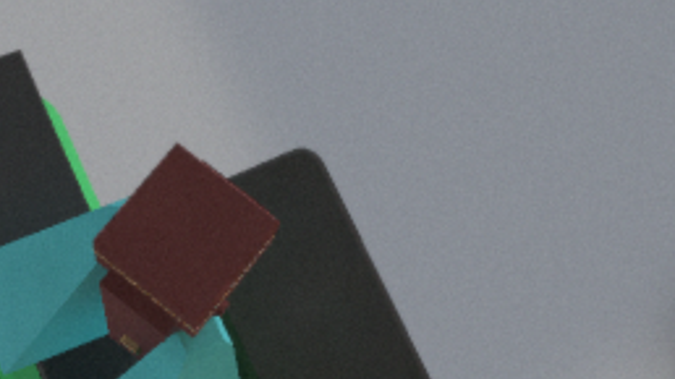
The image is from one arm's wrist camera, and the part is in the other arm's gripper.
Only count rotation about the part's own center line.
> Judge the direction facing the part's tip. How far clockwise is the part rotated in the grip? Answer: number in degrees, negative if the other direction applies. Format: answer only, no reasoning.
-26.7
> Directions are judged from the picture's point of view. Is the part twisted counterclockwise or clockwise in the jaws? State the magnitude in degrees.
Counterclockwise, 26.7 degrees
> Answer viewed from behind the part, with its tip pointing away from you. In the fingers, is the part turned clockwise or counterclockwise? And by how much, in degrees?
Clockwise, 26.7 degrees
